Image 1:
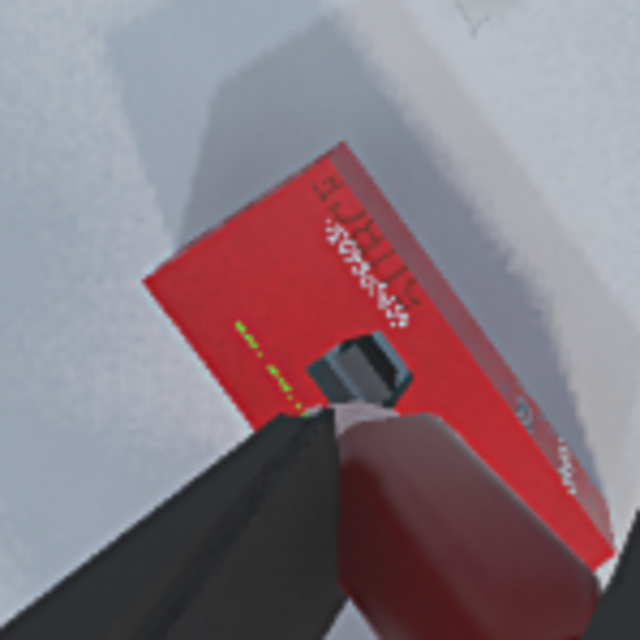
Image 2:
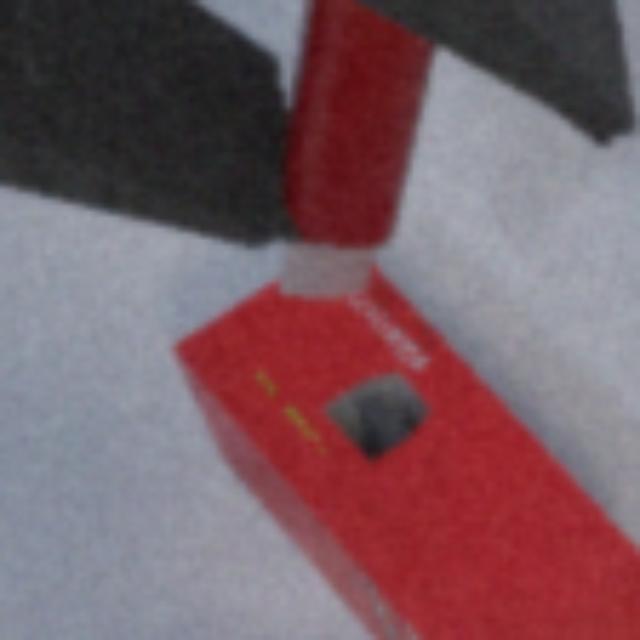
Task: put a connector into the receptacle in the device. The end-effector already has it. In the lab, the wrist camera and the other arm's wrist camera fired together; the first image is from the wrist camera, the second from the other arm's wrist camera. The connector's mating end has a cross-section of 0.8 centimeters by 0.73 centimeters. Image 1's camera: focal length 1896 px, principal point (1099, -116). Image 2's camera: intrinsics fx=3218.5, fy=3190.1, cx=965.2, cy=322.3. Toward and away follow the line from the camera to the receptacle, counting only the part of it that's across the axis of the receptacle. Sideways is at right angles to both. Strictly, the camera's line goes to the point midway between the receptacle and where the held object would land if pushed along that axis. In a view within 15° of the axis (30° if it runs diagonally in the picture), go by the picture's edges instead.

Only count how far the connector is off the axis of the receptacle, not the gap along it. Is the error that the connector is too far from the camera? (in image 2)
No
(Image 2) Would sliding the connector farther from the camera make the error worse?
No
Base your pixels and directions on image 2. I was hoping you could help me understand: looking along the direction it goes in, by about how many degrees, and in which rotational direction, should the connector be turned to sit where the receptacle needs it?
36° counterclockwise
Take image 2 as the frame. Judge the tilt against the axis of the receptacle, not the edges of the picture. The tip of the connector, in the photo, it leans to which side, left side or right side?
left
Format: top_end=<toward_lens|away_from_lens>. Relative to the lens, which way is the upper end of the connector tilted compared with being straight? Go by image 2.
top_end=toward_lens
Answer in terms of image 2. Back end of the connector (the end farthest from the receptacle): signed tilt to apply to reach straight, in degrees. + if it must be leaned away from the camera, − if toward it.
12°
